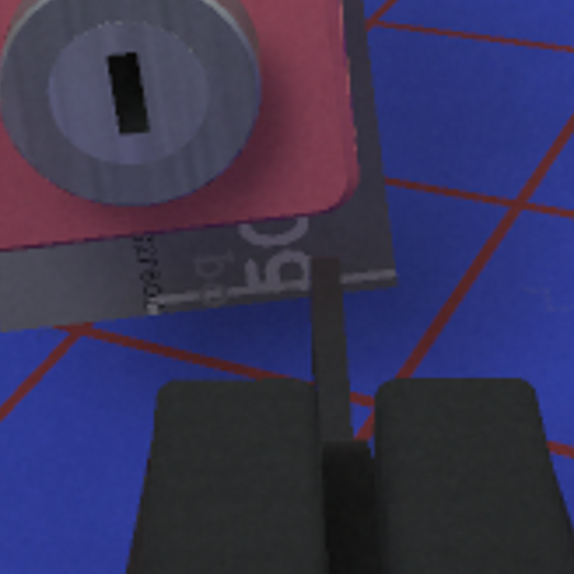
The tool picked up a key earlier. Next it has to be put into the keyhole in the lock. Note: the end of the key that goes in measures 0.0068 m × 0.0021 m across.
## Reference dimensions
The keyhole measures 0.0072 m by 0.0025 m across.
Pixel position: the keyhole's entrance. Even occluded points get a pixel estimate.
(128, 93)
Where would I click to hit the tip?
(323, 267)
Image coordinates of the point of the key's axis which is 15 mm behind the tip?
(332, 418)
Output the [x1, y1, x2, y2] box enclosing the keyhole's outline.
[105, 51, 150, 135]
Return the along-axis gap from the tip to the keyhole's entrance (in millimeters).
11.8
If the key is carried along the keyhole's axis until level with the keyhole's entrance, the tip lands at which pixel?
(318, 182)
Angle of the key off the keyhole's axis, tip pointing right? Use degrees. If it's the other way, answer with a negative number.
-0.7
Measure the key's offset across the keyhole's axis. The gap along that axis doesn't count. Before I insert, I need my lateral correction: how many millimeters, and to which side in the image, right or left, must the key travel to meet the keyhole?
15.5 mm, left
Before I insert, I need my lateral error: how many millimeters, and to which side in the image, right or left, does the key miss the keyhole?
15.5 mm, right
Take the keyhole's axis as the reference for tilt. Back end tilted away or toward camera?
away
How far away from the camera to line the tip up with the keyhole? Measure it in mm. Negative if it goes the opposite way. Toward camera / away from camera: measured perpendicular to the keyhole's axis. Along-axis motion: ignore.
-7.6
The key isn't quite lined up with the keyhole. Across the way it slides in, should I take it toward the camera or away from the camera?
toward
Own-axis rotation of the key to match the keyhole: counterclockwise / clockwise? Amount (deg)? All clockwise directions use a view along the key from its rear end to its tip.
7.3 degrees counterclockwise
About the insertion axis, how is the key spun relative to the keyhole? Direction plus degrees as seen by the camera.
CW 7.3°
